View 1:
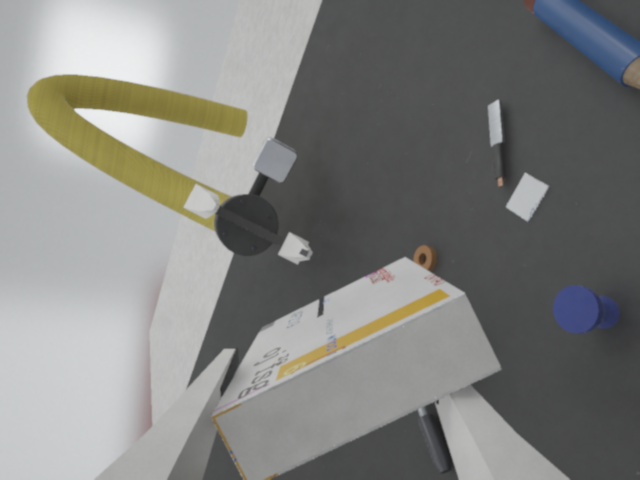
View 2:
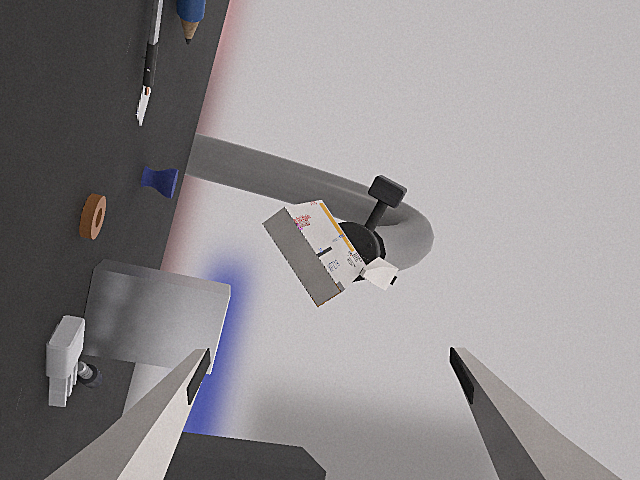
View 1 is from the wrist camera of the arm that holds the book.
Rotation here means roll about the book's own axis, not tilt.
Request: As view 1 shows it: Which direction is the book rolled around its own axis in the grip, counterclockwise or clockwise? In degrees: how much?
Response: counterclockwise, 26°

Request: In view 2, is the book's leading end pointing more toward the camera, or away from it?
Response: toward

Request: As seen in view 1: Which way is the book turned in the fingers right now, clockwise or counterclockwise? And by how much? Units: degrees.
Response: counterclockwise, 26°

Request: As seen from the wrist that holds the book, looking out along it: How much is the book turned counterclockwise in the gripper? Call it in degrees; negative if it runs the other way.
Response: 26
